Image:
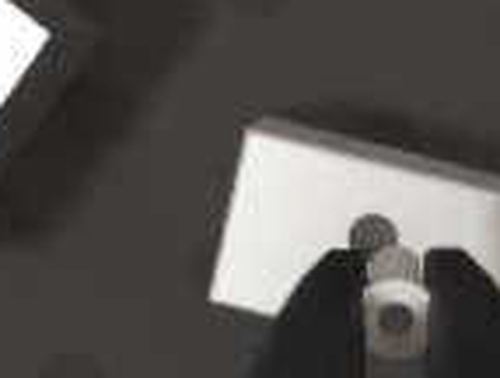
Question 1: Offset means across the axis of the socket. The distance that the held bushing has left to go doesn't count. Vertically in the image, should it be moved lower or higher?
Lower

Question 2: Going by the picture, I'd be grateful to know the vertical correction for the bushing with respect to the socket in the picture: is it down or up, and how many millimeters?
Down, 1 mm

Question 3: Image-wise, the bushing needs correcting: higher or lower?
Lower

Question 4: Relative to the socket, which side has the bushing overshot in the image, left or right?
Right
